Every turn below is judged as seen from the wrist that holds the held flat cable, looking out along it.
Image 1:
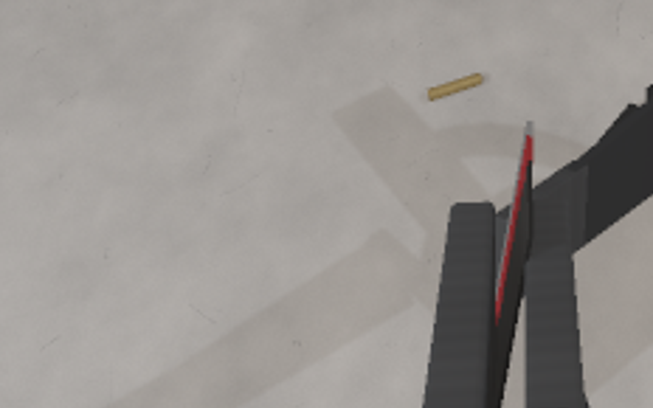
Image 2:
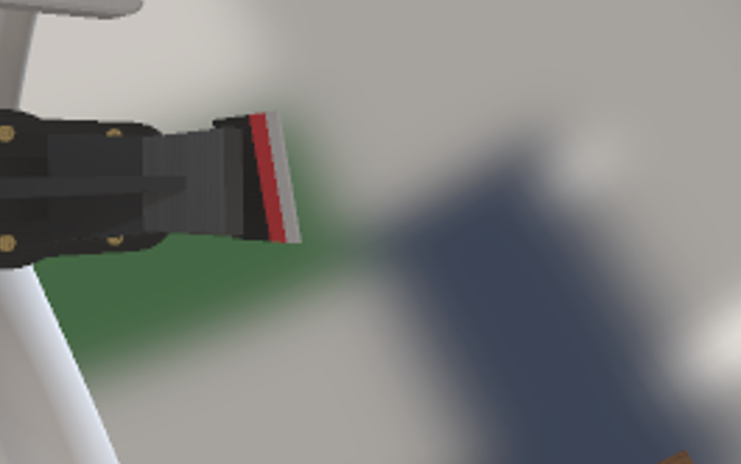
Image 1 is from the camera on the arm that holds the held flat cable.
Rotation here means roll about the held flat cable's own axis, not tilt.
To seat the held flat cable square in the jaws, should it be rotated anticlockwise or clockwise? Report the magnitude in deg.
Anticlockwise, 10 degrees
